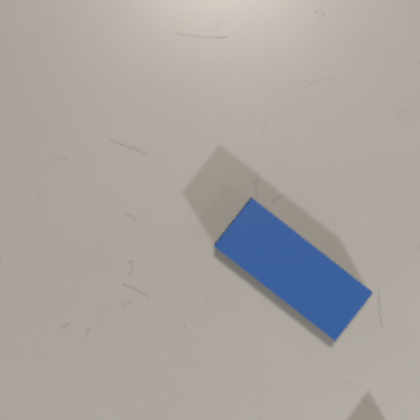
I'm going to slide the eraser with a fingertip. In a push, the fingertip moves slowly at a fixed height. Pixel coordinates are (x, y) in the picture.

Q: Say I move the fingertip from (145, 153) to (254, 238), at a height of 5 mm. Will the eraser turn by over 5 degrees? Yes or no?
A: No

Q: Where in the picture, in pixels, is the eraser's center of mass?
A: (292, 267)
